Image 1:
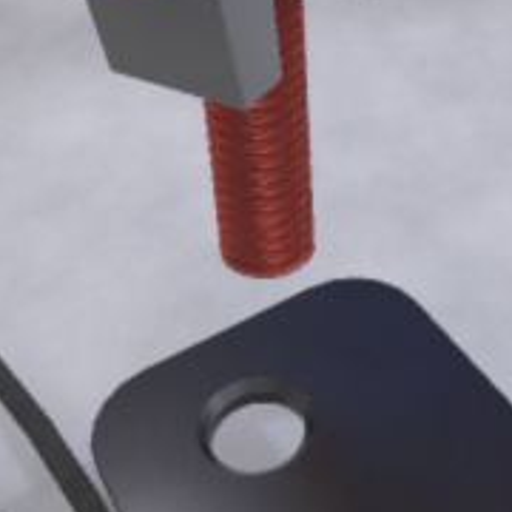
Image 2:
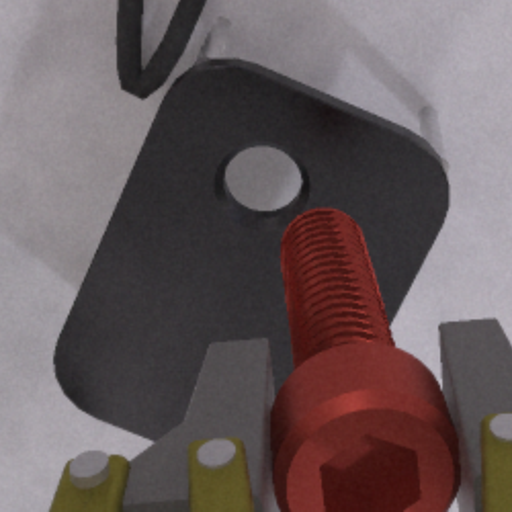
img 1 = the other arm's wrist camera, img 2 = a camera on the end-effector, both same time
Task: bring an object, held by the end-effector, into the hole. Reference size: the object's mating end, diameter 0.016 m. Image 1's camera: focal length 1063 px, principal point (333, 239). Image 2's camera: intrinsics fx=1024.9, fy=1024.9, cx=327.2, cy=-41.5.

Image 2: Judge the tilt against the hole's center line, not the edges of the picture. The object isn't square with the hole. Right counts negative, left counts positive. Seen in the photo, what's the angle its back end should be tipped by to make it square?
7.2°

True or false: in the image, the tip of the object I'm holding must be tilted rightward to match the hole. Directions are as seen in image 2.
True

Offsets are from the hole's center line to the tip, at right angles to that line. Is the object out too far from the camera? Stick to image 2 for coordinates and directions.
No

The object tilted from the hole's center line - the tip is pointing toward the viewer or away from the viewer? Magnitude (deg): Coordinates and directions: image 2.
Away, 1.4°

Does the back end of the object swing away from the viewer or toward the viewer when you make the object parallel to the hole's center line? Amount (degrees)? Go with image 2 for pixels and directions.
Away, 1.4°

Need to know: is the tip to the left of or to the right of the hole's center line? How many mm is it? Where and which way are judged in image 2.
Right, 13.2 mm
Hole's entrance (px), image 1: (255, 424)
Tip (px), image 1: (267, 250)
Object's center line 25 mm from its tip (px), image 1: (257, 118)
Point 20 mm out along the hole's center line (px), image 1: (237, 350)
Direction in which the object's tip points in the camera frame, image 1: [0.02, 0.79, 0.61]
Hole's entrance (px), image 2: (261, 186)
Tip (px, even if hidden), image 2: (321, 244)
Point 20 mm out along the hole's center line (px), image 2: (253, 232)
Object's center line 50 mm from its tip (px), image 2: (358, 421)
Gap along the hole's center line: 29.6 mm
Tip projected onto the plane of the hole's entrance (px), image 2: (325, 175)
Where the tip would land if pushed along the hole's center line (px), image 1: (289, 365)
